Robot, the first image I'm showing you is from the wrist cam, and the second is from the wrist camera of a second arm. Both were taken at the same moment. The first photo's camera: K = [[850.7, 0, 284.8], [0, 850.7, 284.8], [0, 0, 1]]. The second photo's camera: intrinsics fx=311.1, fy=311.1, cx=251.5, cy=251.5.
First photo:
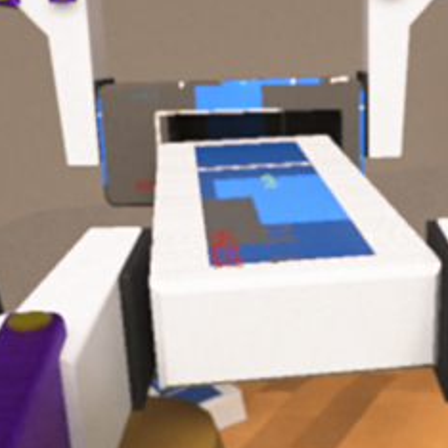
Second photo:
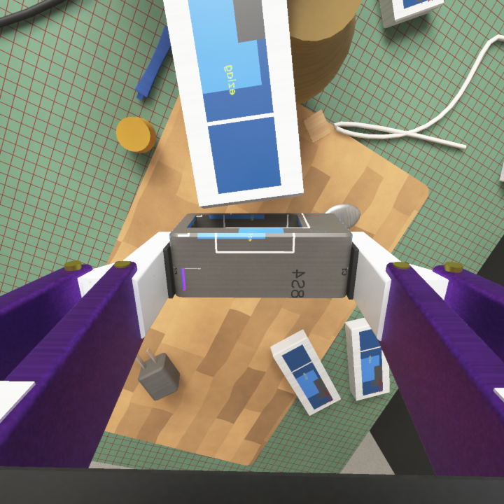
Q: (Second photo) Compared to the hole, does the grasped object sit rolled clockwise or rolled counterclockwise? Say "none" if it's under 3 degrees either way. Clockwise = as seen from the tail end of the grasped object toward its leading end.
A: none

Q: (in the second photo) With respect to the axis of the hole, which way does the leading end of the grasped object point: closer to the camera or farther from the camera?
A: Closer

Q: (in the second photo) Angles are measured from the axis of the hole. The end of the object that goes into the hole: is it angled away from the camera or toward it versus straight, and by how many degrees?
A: Toward the camera, 7°

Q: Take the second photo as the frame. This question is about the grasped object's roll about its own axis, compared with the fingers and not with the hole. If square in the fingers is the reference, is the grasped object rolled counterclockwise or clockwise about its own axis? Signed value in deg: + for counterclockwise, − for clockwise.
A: 0

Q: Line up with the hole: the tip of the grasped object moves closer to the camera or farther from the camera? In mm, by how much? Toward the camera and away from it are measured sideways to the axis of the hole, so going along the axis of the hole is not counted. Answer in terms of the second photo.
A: 4.4 mm closer

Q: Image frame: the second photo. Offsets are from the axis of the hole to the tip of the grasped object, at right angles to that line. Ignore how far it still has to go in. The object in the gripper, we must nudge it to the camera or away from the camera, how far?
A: To the camera, 4.4 mm.

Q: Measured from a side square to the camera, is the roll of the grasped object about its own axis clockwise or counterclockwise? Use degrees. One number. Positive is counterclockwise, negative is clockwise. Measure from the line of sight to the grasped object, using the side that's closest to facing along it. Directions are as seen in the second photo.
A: -2

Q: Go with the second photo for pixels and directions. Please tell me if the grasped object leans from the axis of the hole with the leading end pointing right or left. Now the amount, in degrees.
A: 7 degrees right

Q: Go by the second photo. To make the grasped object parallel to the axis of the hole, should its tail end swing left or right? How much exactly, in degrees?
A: 7 degrees right

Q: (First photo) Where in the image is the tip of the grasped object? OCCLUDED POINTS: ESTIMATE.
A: (244, 171)

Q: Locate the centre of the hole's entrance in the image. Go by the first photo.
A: (255, 150)

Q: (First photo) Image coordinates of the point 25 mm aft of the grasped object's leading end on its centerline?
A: (253, 197)

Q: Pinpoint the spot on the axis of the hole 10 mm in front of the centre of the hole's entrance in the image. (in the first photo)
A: (254, 154)

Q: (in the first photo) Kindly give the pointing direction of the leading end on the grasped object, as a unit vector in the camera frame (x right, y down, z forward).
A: [-0.13, -0.35, 0.93]

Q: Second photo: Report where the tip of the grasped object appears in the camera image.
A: (251, 200)

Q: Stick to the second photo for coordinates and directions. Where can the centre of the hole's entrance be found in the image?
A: (245, 220)

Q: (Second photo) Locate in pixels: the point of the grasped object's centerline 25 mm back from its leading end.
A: (243, 138)

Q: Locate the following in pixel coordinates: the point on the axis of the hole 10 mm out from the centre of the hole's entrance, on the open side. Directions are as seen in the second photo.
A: (245, 196)

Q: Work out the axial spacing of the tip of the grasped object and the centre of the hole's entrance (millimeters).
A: 7.4

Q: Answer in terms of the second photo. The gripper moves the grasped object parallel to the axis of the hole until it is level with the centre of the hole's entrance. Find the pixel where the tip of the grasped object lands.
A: (252, 217)

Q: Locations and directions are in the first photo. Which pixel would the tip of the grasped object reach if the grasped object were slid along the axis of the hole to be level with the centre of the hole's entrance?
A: (246, 168)

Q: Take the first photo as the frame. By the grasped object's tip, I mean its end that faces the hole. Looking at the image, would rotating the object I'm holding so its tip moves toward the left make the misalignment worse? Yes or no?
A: Yes

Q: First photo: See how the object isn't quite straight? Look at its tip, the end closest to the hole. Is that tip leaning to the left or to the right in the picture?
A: Left
